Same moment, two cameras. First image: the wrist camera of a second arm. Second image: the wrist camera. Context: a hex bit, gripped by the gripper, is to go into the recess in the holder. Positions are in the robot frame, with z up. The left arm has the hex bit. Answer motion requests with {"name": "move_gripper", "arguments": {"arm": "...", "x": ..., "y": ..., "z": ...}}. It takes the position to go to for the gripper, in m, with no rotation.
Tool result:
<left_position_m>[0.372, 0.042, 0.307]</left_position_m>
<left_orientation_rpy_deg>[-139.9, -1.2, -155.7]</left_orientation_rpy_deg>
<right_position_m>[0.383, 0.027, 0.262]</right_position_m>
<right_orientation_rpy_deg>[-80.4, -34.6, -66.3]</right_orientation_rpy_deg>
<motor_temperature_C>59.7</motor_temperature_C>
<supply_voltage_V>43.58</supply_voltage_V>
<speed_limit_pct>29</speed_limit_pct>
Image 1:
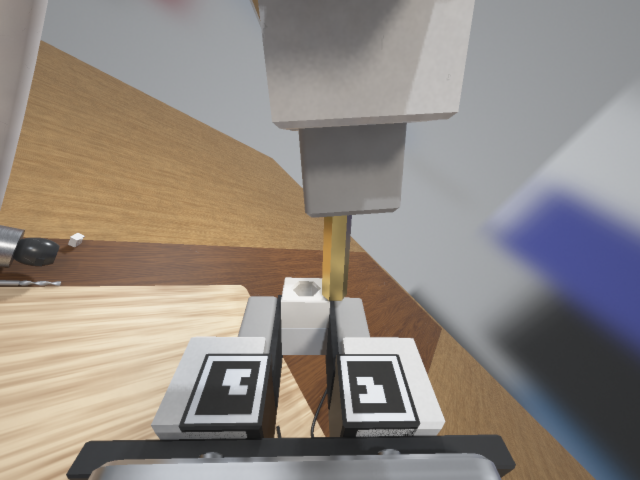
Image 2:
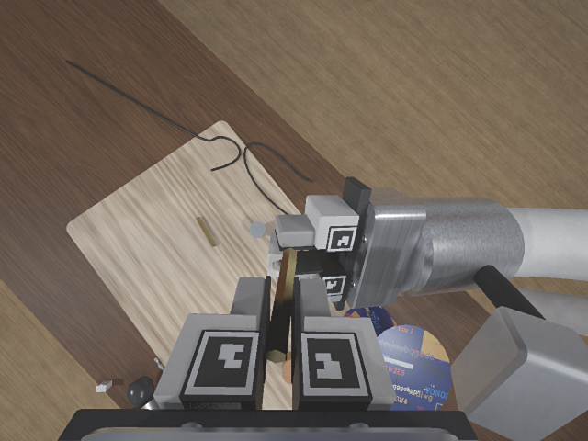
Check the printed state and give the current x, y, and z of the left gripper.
[0.372, 0.042, 0.307]
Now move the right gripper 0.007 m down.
{"name": "move_gripper", "arguments": {"arm": "right", "x": 0.383, "y": 0.027, "z": 0.255}}
